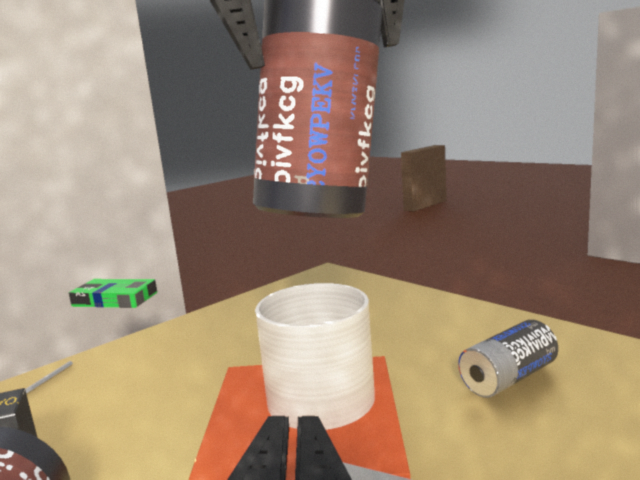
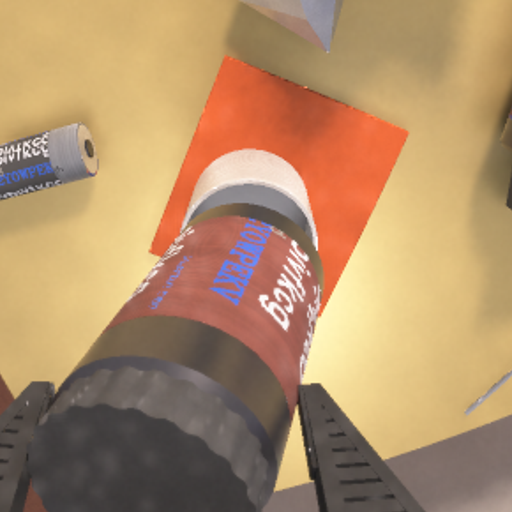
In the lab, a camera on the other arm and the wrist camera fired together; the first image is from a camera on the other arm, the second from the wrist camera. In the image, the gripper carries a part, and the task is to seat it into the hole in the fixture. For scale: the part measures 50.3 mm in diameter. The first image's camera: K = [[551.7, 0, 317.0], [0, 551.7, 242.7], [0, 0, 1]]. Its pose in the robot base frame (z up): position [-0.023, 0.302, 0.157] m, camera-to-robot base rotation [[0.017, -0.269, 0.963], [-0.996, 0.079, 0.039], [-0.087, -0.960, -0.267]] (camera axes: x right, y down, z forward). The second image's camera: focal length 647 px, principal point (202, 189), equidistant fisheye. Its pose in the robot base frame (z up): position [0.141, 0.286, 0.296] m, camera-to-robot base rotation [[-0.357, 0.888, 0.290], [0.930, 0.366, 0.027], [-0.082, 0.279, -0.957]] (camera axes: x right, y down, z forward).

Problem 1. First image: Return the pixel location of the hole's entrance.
(311, 302)
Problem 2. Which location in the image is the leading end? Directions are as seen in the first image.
(308, 211)
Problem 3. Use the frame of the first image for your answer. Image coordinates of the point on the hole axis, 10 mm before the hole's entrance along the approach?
(310, 283)
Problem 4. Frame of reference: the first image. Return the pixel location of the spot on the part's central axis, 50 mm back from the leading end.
(317, 97)
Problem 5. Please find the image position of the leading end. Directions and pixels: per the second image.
(247, 274)
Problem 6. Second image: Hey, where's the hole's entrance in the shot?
(248, 246)
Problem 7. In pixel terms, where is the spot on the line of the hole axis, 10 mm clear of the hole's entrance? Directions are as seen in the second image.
(248, 256)
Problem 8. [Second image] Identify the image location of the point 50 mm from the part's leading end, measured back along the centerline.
(206, 359)
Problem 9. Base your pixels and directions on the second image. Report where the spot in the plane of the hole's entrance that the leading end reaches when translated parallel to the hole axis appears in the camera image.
(249, 225)
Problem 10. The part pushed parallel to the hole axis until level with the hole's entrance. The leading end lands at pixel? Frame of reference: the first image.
(317, 308)
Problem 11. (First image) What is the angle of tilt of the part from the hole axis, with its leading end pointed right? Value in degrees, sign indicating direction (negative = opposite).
-9.4
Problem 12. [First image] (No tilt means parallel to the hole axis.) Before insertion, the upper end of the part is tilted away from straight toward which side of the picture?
Right
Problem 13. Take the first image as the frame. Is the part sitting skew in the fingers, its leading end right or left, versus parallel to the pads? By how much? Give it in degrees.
Left, 15.6°
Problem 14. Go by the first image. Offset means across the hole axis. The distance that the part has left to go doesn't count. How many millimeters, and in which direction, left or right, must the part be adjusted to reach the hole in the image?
3 mm, left
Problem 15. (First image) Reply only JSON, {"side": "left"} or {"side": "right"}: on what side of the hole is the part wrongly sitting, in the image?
{"side": "right"}
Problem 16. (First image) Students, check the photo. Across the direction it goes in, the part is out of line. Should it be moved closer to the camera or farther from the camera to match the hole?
Farther
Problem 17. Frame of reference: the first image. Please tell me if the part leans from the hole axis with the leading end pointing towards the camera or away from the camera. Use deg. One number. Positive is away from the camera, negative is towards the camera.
-6.4
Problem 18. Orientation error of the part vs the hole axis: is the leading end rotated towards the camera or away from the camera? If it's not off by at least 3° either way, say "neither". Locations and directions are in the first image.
Towards
